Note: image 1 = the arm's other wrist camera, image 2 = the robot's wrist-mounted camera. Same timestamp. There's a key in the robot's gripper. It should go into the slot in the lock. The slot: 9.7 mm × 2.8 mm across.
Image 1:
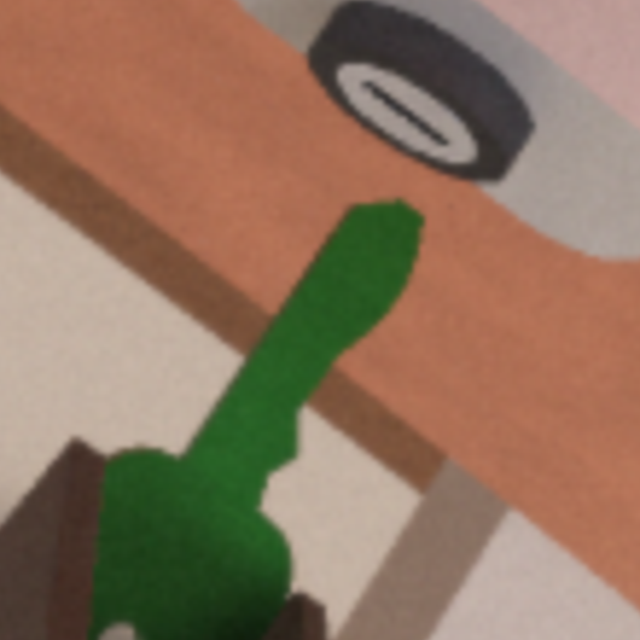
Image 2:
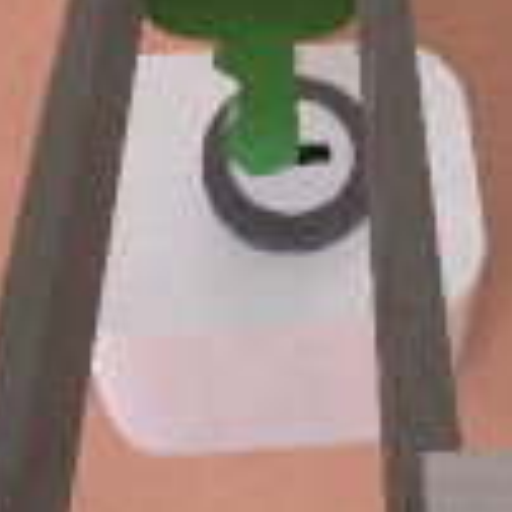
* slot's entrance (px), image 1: (406, 113)
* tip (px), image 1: (409, 207)
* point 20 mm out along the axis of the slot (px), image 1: (291, 288)
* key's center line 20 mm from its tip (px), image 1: (285, 392)
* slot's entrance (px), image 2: (291, 155)
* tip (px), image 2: (259, 166)
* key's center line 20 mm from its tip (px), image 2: (254, 78)
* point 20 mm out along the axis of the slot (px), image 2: (289, 81)
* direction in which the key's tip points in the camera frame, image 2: [0.01, 0.61, 0.79]
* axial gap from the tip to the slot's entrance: 8.8 mm
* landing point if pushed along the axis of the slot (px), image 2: (261, 196)
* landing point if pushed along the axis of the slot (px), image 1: (459, 129)

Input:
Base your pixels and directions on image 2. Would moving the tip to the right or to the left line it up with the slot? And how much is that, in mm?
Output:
right, 3.7 mm

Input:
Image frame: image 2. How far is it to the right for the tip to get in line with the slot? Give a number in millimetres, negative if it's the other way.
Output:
3.7

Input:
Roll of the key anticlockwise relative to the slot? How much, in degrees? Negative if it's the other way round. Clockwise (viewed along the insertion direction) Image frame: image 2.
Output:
-3

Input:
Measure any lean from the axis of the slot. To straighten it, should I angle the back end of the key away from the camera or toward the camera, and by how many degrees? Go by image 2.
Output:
Toward the camera, 4 degrees

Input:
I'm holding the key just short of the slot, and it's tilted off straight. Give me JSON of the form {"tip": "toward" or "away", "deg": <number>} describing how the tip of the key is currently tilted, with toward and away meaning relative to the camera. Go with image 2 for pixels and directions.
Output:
{"tip": "toward", "deg": 4}

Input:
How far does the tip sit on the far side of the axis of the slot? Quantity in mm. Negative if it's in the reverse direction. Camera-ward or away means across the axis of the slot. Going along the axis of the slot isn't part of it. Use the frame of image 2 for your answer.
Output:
-5.2

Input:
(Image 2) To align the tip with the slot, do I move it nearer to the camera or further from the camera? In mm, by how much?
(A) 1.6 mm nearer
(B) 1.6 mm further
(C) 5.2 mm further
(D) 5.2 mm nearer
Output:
C

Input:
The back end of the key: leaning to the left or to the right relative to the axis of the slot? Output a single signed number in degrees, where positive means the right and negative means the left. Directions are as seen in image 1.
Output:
-1
